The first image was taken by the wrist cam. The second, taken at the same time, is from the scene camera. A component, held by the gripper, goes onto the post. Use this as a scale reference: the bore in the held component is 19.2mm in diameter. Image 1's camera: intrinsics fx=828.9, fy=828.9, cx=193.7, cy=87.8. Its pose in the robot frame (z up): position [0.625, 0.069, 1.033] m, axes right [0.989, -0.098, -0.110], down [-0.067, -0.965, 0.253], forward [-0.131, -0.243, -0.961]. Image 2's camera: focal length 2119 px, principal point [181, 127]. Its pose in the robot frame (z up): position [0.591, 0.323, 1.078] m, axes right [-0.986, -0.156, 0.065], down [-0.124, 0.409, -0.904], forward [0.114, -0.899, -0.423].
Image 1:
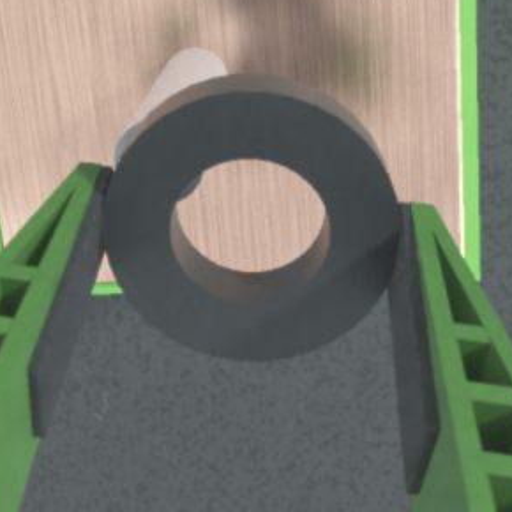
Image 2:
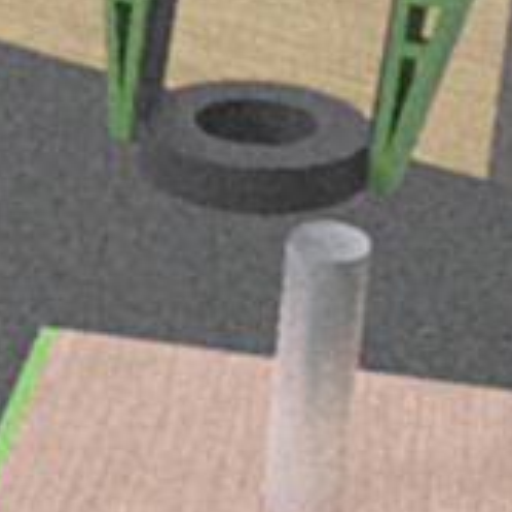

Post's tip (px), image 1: [158, 162]
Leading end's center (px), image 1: [250, 205]
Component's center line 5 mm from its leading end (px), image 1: [249, 223]
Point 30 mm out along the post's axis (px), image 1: [115, 258]
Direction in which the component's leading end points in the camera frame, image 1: [0.08, -0.29, 0.95]
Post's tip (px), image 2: [329, 241]
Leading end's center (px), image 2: [253, 168]
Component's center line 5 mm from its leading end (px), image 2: [255, 138]
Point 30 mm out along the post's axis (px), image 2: [348, 63]
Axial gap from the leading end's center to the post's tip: 9 mm
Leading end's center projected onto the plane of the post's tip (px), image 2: [248, 220]
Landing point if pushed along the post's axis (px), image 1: [253, 180]
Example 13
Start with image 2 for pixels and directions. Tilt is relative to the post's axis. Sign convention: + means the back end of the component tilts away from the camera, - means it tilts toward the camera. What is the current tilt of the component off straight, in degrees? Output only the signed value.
+3
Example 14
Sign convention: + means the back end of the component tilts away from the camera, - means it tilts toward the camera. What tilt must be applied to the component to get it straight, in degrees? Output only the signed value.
-3
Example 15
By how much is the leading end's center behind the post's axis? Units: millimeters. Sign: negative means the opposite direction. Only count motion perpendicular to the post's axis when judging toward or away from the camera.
+4
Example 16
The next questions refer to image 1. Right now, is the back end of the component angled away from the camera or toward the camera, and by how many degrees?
Away from the camera, 2 degrees
